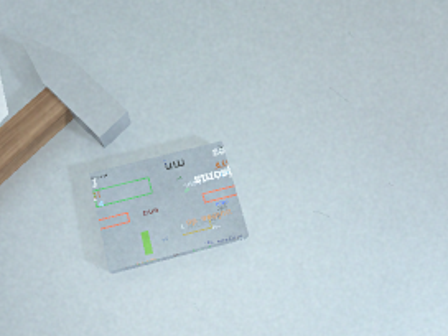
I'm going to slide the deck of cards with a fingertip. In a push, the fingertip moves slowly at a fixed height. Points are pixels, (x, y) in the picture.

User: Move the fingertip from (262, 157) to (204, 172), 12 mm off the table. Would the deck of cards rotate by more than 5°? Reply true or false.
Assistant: true

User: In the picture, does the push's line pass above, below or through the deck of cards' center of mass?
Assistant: Above it

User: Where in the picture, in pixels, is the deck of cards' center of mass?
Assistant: (167, 206)

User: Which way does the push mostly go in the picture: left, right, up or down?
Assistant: left
